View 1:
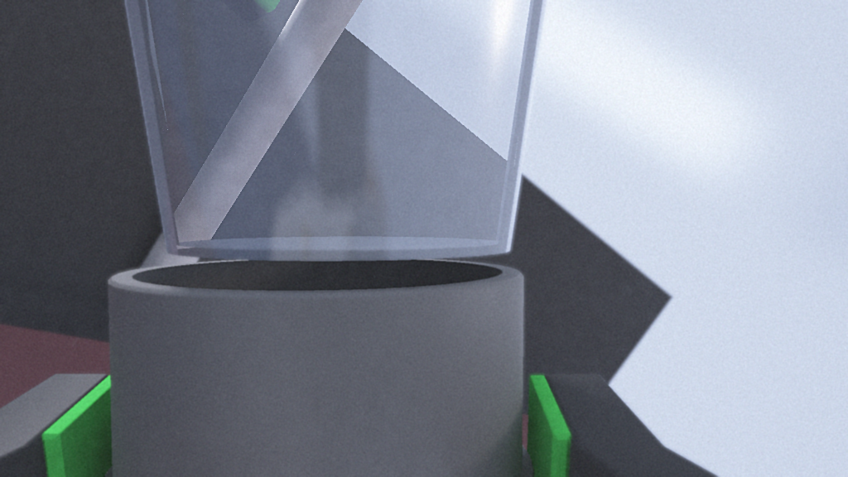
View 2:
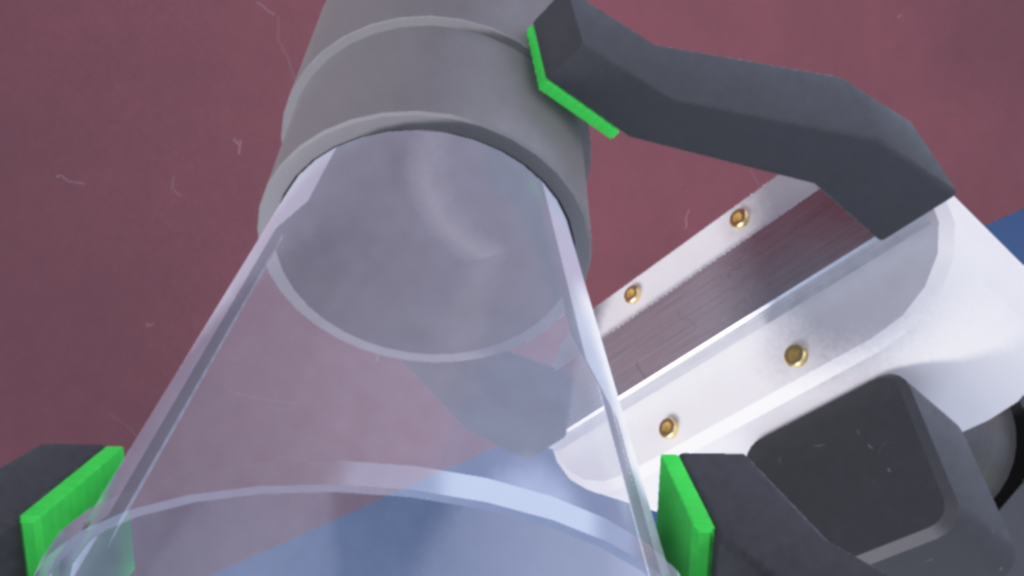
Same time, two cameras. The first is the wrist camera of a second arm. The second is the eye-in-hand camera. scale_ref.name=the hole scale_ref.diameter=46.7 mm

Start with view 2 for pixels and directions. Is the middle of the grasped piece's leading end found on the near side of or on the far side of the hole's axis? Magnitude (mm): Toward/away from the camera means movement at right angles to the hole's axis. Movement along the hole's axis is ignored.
3 mm to the near side

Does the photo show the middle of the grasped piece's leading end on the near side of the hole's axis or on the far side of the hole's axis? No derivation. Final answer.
Near side

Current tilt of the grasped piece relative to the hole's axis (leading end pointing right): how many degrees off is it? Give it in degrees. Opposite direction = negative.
0

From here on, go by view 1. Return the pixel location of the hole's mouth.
x=324, y=270

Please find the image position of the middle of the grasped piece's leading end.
x=343, y=249

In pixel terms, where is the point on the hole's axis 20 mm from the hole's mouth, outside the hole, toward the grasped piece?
x=323, y=117

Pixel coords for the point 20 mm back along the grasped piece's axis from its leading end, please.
x=342, y=98

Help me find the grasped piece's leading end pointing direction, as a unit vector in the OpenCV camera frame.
[0.00, 1.00, 0.05]

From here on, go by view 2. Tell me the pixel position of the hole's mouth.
x=425, y=256

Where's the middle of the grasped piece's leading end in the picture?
x=425, y=254

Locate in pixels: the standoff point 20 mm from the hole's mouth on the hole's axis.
x=414, y=353

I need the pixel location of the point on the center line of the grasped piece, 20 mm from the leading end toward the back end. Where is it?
x=413, y=354

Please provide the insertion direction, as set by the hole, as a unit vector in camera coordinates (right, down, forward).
[0.01, -0.71, 0.71]

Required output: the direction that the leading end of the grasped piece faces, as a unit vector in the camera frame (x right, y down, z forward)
[0.01, -0.71, 0.71]

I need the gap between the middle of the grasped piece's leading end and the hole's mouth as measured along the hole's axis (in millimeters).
3

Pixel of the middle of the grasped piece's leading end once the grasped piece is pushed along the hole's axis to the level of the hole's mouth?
x=427, y=243

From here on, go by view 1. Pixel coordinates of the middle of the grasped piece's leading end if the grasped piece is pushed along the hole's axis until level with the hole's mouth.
x=343, y=269

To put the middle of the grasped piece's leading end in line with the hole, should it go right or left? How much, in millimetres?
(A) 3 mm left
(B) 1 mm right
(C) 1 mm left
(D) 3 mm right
A

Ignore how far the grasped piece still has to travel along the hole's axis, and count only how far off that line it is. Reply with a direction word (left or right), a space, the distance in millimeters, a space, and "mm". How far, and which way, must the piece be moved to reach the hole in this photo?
left 3 mm
